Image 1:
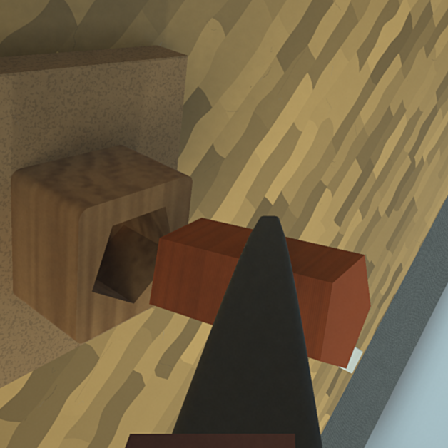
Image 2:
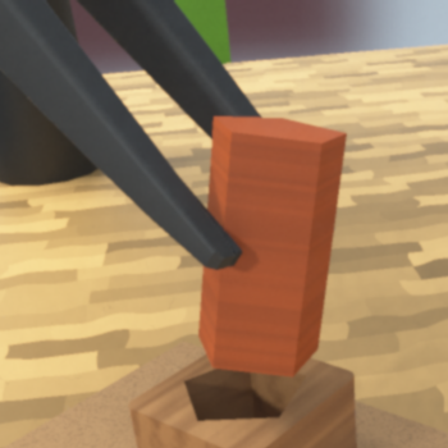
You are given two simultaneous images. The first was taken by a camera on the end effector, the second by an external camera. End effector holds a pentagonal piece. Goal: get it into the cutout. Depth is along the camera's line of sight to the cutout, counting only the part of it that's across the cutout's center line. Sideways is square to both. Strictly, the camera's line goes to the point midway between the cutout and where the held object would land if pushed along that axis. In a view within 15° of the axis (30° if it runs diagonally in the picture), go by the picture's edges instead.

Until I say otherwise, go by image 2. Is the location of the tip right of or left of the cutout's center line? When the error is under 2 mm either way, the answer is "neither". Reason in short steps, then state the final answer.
Tip at (257, 350), cutout at (243, 389)
Gap along the axis ≈ 13.4 mm
Pushed straight in, it lands at (261, 395)
Its miss has a component of 17.7 px right
Scale that way ≈ 3.9 px/mm
Offset = 17.7 / 3.9 = 4.5 mm
Answer: Right

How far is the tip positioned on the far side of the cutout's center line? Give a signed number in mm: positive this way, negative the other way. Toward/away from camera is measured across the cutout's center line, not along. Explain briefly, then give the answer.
Image 2: tip at (257, 350), cutout at (243, 389)
Image 1: tip at (183, 267), cutout at (137, 256)
Let g be the gap along the axis, d the offset away from image 2's camera, and s the offset to the right in image 2
s ≈ 4.5 mm
In image 2 it looks 9.2 mm out along the axis: 0.85 g + 0.52 d - 0.01 s = 9.2
In image 1 it looks 13.4 mm out along the axis: 0.78 g - 0.62 d + 0.05 s = 13.4
Solving: g = 13.5 mm, d = -4.3 mm
Answer: -4.3

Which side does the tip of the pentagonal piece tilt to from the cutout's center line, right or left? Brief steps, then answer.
Tip at (257, 350)
50 mm back along its center line: (277, 147)
If it were straight, that would be at (236, 150)
The difference has a component of 42.1 px right
At about 4.53 px/mm, that's 42.1 / 4.53 = 9.3 mm
Its rear end leans asin(9.3 / 50) = 11° that way, so its tip points left
Answer: Left

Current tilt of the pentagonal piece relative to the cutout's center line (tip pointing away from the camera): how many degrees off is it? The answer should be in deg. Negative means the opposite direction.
-5
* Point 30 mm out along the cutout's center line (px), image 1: (210, 300)
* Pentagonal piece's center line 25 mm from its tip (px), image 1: (253, 287)
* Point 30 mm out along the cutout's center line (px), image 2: (231, 284)
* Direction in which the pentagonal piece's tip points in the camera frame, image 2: [-0.12, 0.91, 0.39]
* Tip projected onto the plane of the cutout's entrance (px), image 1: (152, 249)

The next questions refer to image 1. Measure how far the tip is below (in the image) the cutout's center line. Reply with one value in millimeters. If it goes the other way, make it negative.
-4.1

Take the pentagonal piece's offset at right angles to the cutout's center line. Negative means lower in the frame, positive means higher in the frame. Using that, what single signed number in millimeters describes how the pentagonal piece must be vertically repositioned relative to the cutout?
-4.1 mm
